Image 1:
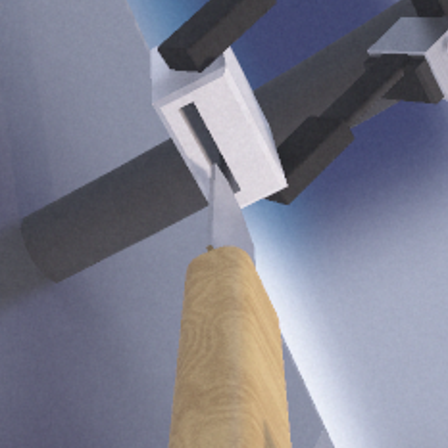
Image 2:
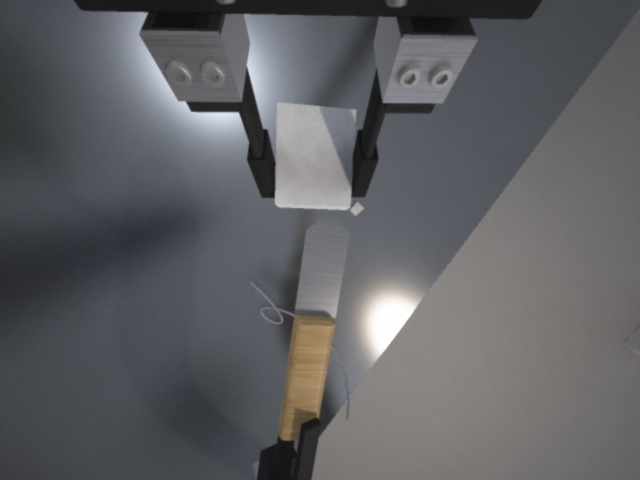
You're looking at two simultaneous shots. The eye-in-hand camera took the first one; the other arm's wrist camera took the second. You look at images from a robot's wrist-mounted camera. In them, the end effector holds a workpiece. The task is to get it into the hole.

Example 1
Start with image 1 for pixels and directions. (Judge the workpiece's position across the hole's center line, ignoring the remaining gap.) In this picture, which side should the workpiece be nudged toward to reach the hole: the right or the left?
It should be nudged toward the left.
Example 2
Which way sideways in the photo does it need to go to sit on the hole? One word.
left
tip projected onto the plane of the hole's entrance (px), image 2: [331, 208]
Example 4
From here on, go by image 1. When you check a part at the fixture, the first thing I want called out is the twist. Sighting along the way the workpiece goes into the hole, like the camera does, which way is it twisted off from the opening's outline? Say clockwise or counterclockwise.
clockwise
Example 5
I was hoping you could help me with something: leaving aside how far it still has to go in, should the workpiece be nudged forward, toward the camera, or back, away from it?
forward
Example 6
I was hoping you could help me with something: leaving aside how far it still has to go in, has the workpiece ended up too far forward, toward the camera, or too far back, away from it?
back
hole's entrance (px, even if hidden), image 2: [309, 207]
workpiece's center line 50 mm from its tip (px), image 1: [233, 279]
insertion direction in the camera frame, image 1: [-0.08, -0.55, 0.83]
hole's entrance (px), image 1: [210, 150]
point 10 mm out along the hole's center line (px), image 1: [212, 166]
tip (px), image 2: [330, 218]
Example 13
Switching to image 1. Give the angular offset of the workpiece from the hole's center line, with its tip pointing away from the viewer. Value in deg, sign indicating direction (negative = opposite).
5.0
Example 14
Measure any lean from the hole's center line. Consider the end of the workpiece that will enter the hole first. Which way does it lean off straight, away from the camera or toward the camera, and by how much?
Away from the camera, 5.0°
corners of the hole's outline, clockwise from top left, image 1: [177, 109], [193, 101], [241, 190], [226, 197]
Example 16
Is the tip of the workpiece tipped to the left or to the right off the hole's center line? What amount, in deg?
right, 3.7°
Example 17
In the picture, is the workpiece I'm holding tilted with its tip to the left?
No
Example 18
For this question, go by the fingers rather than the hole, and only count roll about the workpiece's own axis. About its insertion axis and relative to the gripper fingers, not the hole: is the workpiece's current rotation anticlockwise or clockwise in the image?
anticlockwise
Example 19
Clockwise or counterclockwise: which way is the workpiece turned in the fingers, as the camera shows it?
counterclockwise
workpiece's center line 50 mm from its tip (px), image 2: [317, 303]
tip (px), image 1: [233, 195]
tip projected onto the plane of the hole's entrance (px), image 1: [231, 187]
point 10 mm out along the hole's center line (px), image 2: [309, 226]
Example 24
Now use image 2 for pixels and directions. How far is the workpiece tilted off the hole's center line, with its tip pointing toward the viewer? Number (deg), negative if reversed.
1.4
